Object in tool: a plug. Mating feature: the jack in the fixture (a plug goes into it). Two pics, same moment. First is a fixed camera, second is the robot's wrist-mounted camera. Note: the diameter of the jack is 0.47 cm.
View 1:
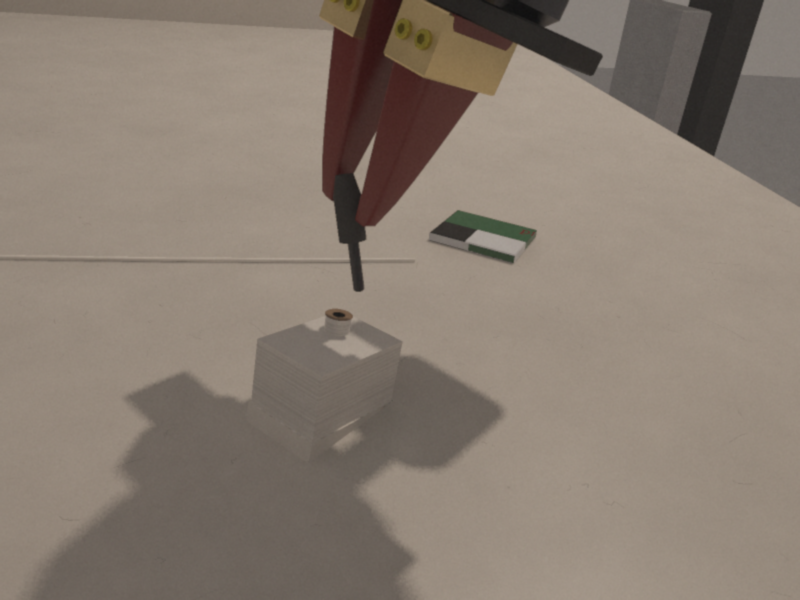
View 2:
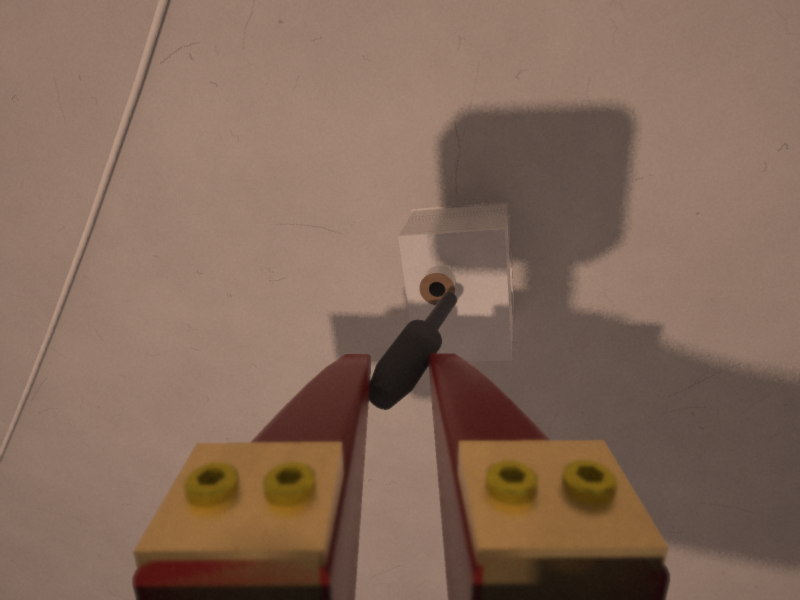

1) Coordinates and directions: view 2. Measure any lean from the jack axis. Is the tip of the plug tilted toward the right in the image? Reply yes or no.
yes
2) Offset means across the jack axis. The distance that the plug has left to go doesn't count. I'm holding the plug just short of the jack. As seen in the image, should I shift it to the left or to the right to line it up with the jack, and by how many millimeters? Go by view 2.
To the left, 4.3 mm
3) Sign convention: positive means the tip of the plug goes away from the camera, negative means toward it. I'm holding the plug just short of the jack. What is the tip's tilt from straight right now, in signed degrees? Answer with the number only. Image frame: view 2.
-11
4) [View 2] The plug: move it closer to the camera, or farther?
Farther
